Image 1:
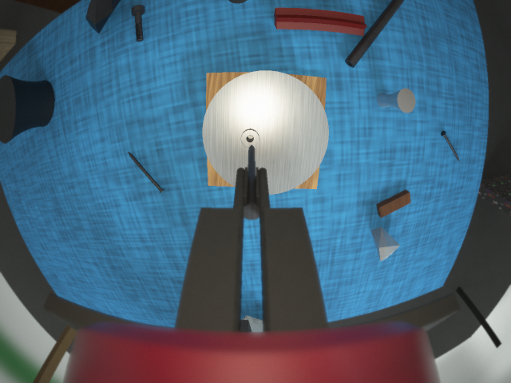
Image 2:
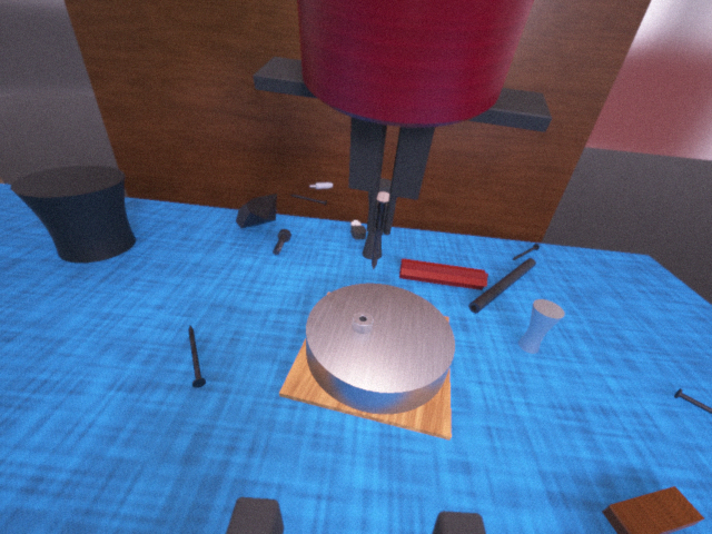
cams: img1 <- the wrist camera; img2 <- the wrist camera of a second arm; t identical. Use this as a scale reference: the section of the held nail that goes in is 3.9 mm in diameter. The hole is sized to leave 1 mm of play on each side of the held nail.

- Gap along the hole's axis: 44 mm
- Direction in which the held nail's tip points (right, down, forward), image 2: [-0.05, 0.64, 0.76]

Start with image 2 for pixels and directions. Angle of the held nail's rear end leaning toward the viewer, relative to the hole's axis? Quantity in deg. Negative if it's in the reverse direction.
15.9
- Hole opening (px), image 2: [363, 318]
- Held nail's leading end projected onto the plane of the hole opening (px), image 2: [366, 316]
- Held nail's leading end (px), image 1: [251, 144]
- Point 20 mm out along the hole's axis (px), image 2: [365, 298]
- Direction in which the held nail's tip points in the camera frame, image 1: [0.00, -0.60, 0.80]
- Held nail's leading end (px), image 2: [373, 269]
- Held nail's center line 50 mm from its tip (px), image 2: [381, 213]
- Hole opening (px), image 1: [250, 138]

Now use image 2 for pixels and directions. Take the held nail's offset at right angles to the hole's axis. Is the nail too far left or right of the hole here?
right

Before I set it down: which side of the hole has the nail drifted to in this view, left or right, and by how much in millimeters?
Right, 3 millimeters
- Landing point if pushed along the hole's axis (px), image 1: [252, 135]
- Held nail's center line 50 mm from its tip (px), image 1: [251, 194]

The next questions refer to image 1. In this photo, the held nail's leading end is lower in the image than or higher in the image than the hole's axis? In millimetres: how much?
Higher, 2 mm

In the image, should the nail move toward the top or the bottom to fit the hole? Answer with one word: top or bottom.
bottom
